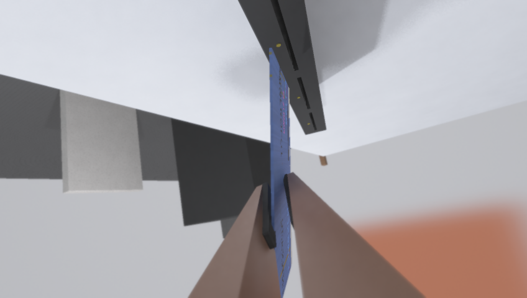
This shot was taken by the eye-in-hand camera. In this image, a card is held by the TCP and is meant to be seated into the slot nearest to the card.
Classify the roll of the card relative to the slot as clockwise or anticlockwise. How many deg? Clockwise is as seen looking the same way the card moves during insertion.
Clockwise, 3 deg

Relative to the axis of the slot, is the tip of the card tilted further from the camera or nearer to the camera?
Nearer

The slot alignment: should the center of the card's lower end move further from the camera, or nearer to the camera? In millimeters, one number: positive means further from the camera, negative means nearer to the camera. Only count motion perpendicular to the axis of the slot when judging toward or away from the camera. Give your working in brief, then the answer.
Tip at (281, 72), slot at (287, 41)
Gap along the axis ≈ 13.7 mm
Pushed straight in, it lands at (274, 43)
Its miss has a component of 2.2 px nearer to the camera
Scale that way ≈ 1.33 px/mm
Offset = 2.2 / 1.33 = 1.7 mm
=> +1.7

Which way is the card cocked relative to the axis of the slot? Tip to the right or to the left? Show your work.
Tip at (281, 72)
50 mm back along its center line: (283, 195)
If it were straight, that would be at (308, 194)
The difference has a component of 25.9 px to the left
At about 2.6 px/mm, that's 25.9 / 2.6 = 10.0 mm
Its back end leans asin(10.0 / 50) = 12° that way, so its tip points to the right
=> Right

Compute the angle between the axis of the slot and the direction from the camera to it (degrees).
58 deg
